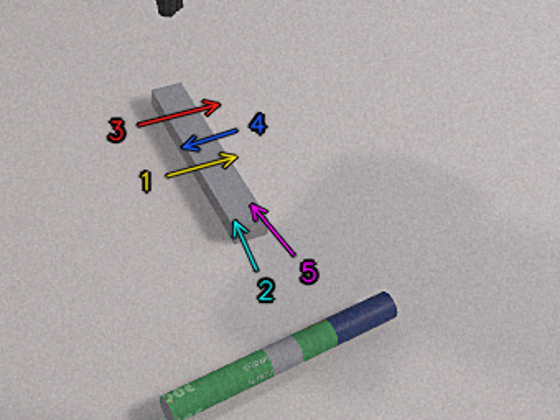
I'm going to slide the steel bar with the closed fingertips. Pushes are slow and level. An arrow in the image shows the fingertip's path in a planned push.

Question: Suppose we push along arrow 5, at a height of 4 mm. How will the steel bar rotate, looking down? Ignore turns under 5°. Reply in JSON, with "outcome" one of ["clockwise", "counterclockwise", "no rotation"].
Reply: {"outcome": "no rotation"}
